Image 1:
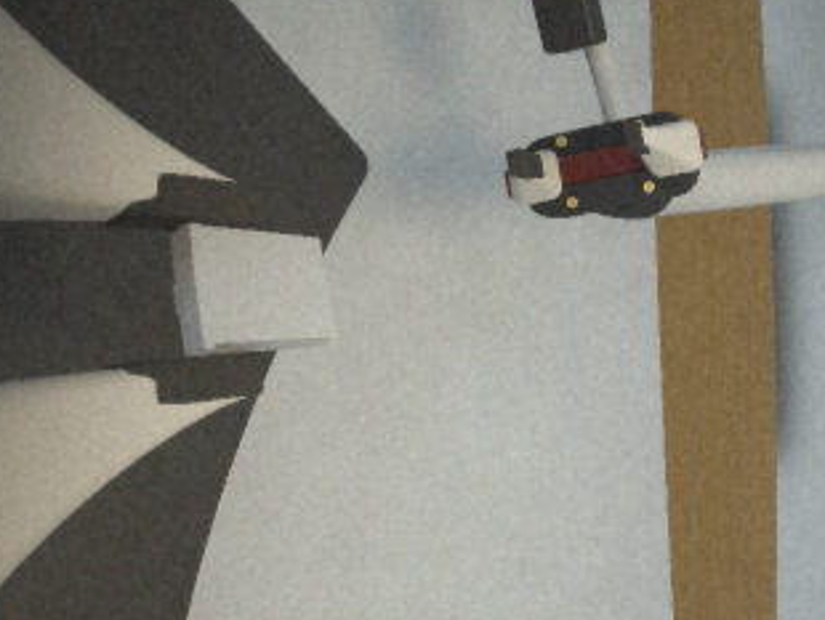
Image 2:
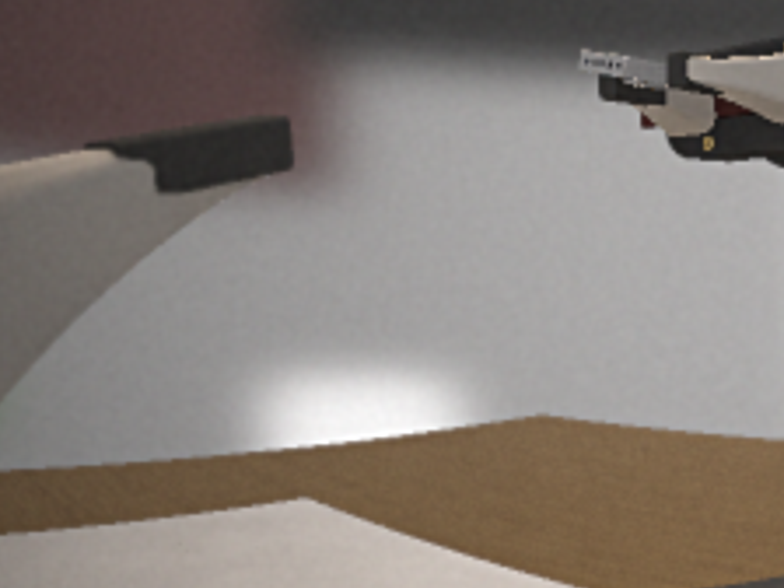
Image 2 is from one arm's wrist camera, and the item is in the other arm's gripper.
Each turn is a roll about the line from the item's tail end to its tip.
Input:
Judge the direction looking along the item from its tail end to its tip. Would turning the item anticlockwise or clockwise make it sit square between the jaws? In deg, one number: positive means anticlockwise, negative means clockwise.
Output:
-14.3
